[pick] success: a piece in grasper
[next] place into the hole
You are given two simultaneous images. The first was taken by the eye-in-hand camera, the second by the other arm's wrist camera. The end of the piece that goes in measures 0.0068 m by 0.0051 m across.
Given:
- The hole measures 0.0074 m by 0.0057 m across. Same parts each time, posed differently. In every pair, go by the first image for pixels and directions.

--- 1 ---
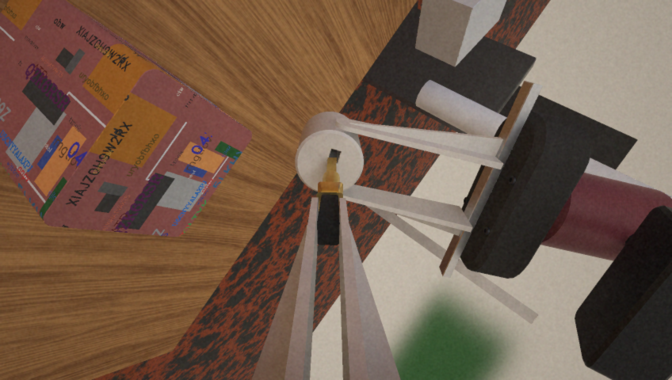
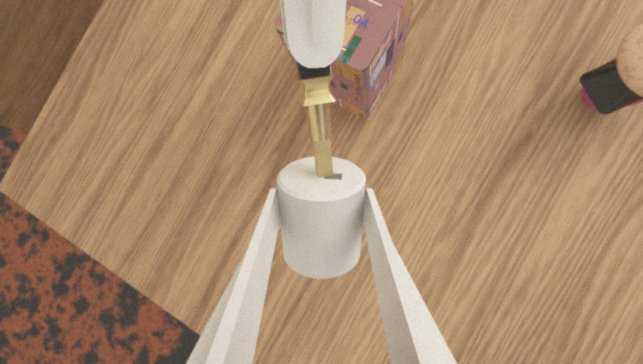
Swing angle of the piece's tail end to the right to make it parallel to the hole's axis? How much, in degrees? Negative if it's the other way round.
2
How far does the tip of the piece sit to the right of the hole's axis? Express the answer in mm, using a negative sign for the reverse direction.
-1.3
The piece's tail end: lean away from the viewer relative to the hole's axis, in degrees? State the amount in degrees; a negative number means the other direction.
5
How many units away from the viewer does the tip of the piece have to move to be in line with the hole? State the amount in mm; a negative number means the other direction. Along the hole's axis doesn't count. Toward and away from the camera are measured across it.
-3.6
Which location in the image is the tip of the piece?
(332, 162)
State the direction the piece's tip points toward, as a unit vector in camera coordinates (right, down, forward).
[0.02, -0.53, 0.85]
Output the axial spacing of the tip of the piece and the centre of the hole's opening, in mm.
0.5 mm

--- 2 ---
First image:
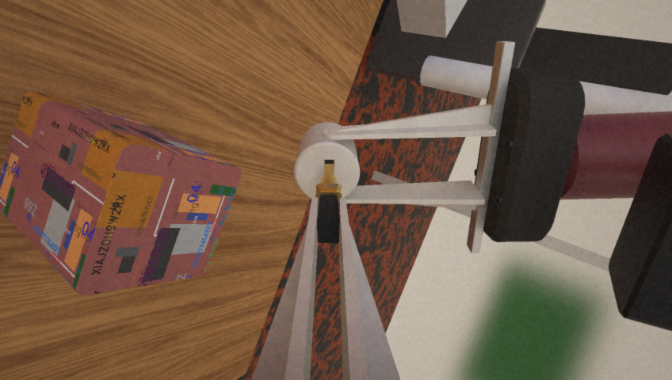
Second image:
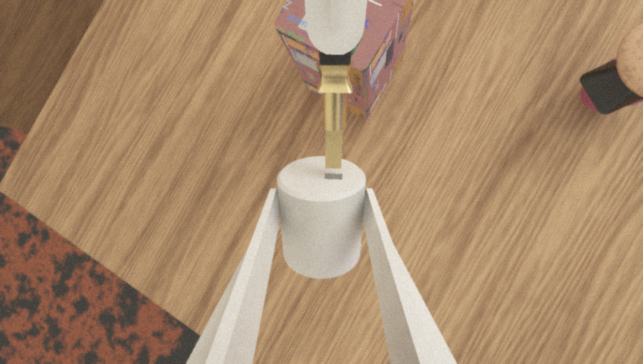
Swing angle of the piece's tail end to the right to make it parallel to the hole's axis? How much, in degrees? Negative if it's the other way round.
0
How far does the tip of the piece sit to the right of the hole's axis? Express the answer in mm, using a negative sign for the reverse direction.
0.0
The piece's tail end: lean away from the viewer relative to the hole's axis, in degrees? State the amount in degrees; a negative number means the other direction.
0
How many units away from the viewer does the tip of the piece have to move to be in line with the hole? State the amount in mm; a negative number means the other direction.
0.0
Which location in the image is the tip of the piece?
(329, 169)
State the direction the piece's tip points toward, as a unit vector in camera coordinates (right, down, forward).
[-0.01, -0.45, 0.89]
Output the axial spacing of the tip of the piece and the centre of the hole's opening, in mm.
4.9 mm

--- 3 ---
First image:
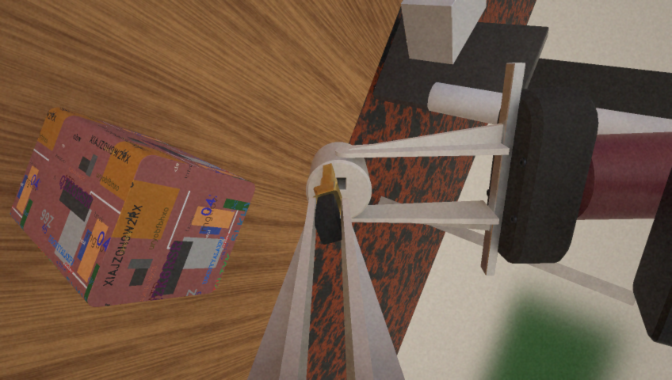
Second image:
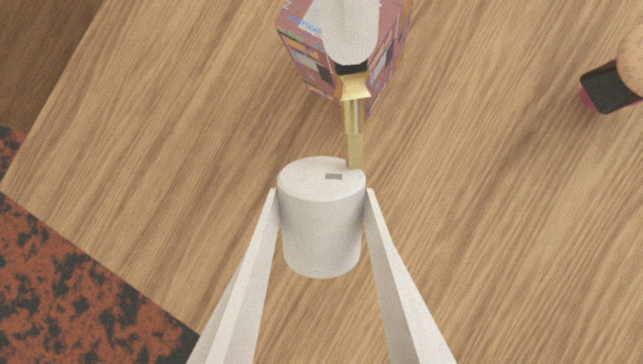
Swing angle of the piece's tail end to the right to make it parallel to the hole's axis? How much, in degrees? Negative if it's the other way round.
-1
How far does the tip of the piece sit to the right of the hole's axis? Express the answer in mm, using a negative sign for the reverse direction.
-7.2
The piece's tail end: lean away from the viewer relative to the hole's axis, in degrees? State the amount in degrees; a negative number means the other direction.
5
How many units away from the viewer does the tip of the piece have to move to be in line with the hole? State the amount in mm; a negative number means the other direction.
9.3
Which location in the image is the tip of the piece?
(329, 169)
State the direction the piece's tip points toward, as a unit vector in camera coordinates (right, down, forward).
[-0.01, -0.45, 0.89]
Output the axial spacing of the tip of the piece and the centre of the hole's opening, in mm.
1.0 mm

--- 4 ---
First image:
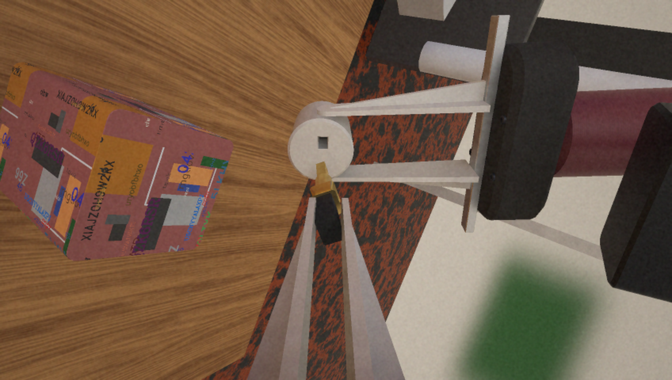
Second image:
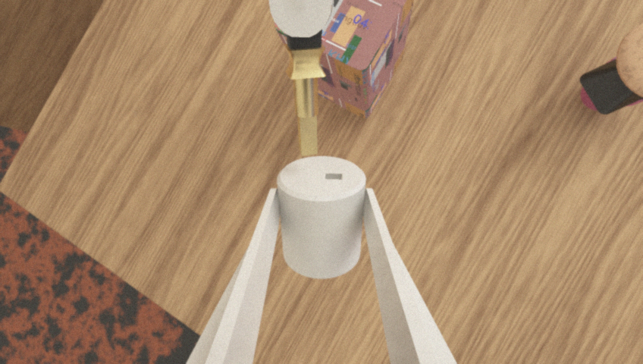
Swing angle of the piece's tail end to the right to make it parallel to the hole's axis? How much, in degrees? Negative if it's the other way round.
-4
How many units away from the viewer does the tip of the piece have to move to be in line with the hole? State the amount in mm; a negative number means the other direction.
-10.9
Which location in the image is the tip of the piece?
(322, 167)
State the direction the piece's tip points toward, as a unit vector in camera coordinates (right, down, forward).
[-0.09, -0.47, 0.88]
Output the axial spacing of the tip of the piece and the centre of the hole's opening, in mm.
10.9 mm

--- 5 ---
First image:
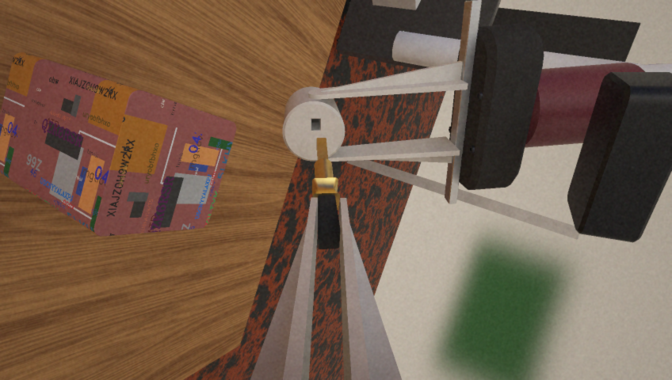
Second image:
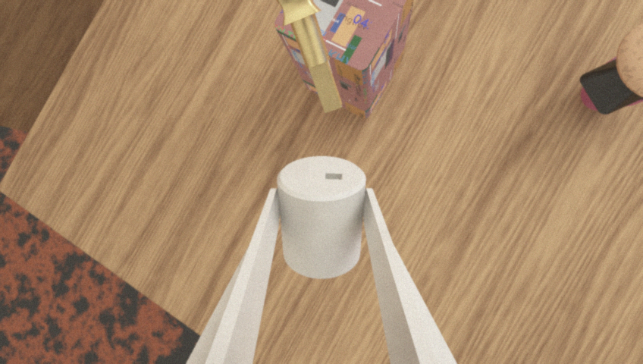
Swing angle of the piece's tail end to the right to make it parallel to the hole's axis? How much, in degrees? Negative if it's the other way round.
4
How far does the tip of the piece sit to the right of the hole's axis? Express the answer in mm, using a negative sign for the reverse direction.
1.3
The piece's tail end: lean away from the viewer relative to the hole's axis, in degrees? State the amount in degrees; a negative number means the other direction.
19
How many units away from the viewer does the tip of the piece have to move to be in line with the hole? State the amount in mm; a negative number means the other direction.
-0.5
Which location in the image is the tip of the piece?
(321, 142)
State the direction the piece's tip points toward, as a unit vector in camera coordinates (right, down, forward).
[-0.08, -0.74, 0.66]
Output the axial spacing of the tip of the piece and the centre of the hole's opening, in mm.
30.8 mm

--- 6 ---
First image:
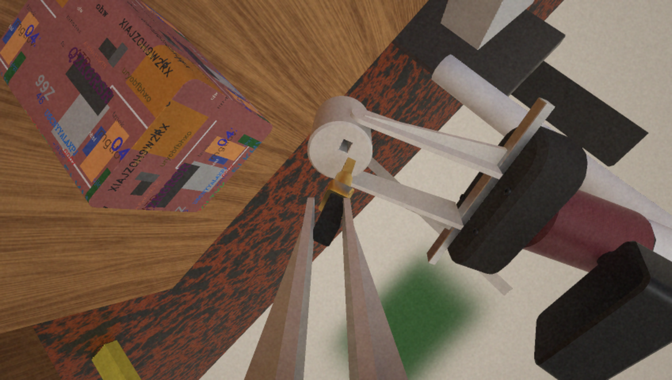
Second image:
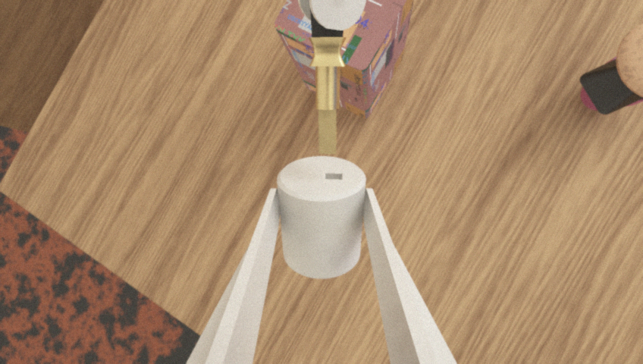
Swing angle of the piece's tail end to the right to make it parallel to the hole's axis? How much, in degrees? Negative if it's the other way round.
9
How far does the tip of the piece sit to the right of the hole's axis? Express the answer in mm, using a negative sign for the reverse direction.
2.9
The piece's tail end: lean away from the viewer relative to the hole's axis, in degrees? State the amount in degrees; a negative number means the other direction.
-3
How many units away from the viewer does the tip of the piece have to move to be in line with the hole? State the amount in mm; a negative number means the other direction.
-3.8
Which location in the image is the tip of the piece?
(349, 163)
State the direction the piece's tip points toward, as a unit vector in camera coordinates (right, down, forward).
[0.20, -0.52, 0.83]
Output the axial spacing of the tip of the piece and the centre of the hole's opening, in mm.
13.3 mm
